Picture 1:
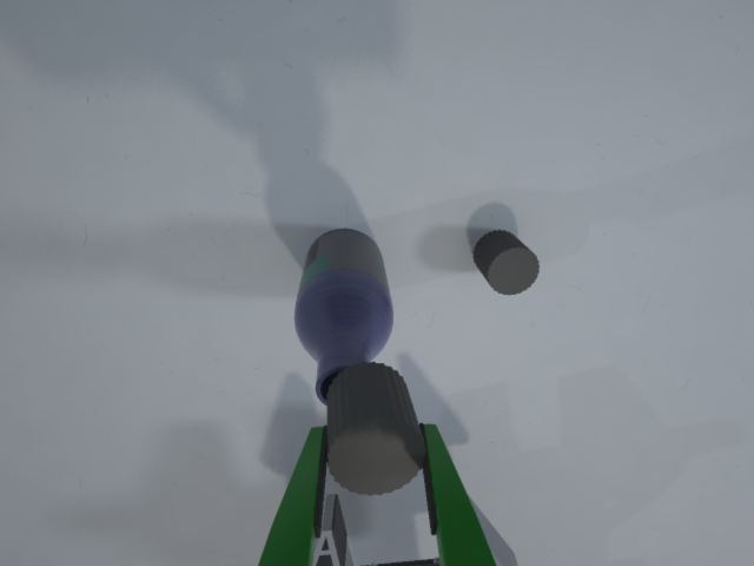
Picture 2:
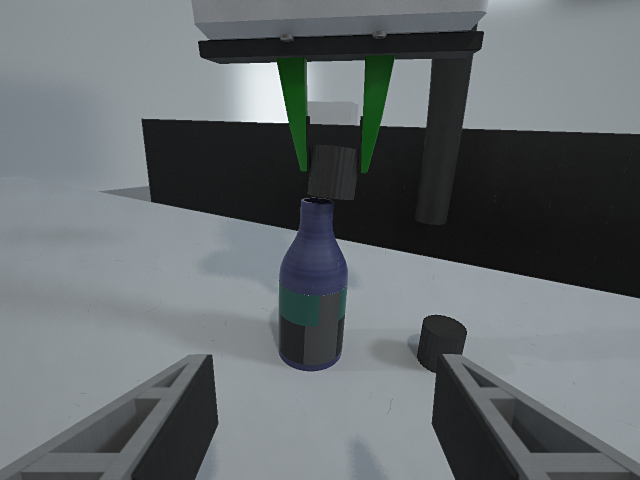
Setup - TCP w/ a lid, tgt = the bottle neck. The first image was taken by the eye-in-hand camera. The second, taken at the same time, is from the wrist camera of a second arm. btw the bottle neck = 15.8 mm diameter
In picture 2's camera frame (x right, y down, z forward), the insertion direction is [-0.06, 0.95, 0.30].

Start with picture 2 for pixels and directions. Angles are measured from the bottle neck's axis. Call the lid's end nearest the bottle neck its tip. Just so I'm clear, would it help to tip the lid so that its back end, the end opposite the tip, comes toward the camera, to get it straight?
Yes
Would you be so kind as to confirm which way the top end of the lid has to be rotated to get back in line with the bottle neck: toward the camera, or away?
Toward
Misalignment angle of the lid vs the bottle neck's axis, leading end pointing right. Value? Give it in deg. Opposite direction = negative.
-3
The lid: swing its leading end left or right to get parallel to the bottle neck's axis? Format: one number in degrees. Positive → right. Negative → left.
3
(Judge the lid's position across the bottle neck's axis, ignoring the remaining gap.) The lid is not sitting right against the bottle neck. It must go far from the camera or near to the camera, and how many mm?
Far from the camera, by 1.6 mm.
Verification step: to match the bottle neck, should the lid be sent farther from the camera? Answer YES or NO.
YES
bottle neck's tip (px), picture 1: (344, 389)
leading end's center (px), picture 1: (367, 396)
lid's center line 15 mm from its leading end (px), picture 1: (373, 435)
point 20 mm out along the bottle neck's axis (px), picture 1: (343, 447)
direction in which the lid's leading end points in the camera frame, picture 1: [-0.12, -0.35, 0.93]
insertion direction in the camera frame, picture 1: [-0.07, -0.44, 0.89]
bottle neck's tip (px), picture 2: (317, 200)
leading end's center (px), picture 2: (330, 196)
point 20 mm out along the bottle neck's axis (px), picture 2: (319, 157)
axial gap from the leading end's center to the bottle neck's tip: 2.6 mm
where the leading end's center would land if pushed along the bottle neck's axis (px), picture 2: (330, 201)
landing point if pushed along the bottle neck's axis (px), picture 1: (367, 390)
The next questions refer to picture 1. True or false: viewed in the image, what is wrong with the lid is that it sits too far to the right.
True
